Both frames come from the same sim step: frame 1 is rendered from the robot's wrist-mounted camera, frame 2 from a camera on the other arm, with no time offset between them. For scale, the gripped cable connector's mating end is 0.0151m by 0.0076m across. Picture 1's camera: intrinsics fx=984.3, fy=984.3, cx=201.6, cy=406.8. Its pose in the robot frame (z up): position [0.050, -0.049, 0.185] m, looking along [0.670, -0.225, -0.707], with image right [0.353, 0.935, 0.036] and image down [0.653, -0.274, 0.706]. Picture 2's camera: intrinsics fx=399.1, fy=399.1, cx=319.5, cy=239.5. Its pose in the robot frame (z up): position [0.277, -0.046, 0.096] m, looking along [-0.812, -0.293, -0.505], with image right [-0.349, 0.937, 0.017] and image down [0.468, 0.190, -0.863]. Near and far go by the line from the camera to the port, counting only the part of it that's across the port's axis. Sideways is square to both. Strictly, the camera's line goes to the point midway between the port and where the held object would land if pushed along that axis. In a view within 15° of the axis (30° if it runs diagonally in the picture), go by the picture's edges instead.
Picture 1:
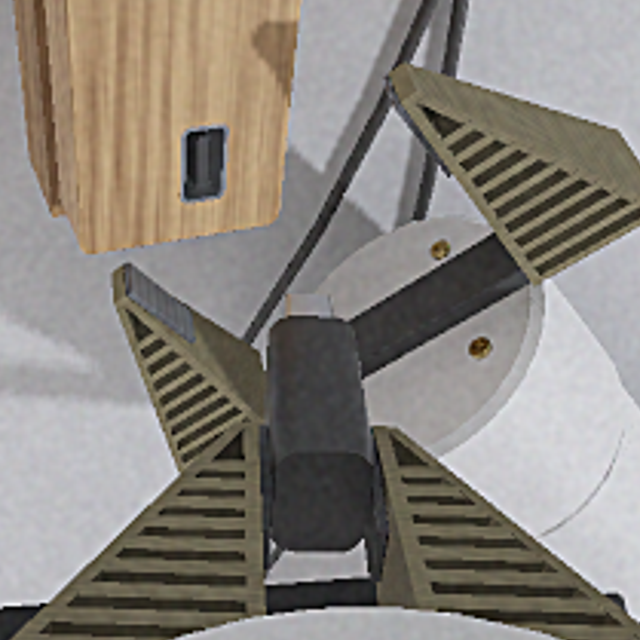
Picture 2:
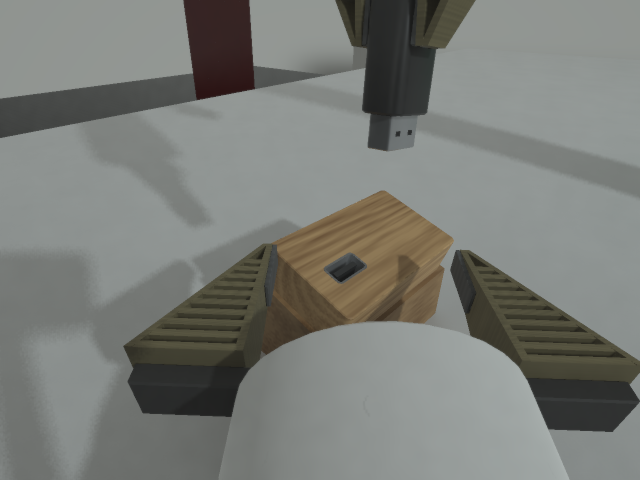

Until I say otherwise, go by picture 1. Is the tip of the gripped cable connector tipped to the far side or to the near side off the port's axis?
far side
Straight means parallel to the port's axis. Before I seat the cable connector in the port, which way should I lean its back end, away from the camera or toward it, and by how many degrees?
Away from the camera, by 17 degrees.
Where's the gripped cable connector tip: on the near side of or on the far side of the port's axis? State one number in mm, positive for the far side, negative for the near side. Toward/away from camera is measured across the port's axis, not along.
0.7
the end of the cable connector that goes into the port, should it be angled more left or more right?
left
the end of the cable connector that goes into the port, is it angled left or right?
right
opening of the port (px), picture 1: [204, 164]
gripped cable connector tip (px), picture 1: [304, 332]
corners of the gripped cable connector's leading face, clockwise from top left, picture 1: [285, 292], [331, 294], [323, 369], [279, 368]
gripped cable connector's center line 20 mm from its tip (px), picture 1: [311, 404]
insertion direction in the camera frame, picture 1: [-0.32, -0.68, 0.66]
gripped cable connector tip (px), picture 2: [390, 147]
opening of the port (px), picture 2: [345, 267]
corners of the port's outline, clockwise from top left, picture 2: [324, 269], [350, 253], [366, 265], [340, 282]
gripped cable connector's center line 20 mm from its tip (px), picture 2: [399, 75]
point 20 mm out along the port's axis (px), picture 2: [360, 229]
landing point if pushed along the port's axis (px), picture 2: [344, 268]
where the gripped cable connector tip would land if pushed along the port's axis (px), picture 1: [203, 168]
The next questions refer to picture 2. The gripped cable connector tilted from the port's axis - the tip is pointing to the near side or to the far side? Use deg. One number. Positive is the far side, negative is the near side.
-16
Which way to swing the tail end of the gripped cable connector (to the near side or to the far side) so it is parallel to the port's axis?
near side
